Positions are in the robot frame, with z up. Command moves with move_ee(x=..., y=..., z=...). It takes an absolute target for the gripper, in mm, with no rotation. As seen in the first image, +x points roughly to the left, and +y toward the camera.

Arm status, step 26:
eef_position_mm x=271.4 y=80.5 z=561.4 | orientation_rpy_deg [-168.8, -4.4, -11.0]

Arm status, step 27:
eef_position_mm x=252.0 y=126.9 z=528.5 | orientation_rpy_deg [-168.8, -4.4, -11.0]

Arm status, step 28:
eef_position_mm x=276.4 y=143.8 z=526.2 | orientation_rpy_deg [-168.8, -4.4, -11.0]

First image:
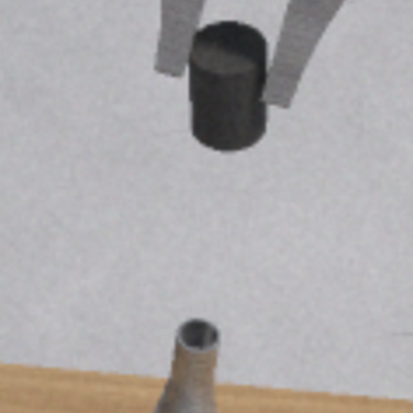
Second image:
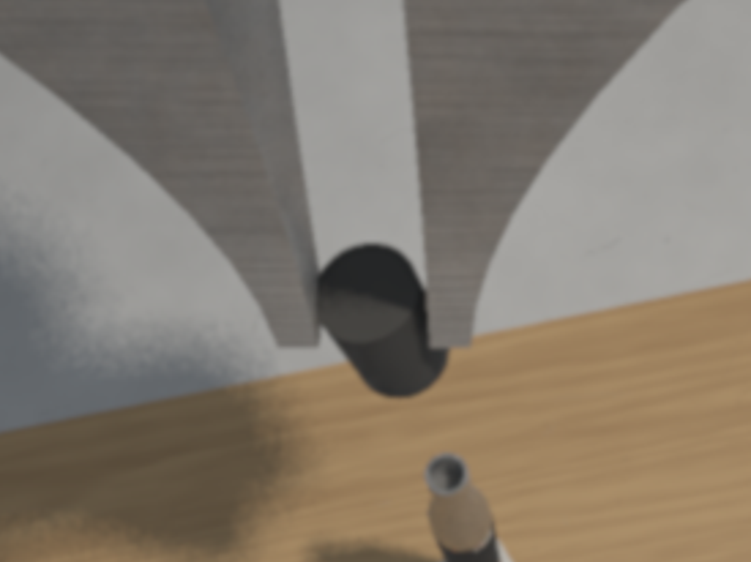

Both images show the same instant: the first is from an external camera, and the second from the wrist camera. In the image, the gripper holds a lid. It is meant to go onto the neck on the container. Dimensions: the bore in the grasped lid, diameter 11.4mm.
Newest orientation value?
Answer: [-168.8, -4.4, -11.0]

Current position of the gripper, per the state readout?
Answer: x=276.4 y=143.8 z=526.2

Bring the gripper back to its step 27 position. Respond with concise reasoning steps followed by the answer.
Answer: Now at x=276.4 y=143.8 z=526.2
Move by x=-24.4 y=-16.9 z=2.3
x: 276.4 - 24.4 = 252.0
y: 143.8 - 16.9 = 126.9
z: 526.2 + 2.3 = 528.5
=> move_ee(x=252.0, y=126.9, z=528.5)

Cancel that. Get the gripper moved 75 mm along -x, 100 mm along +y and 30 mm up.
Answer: move_ee(x=201.4, y=243.8, z=556.2)
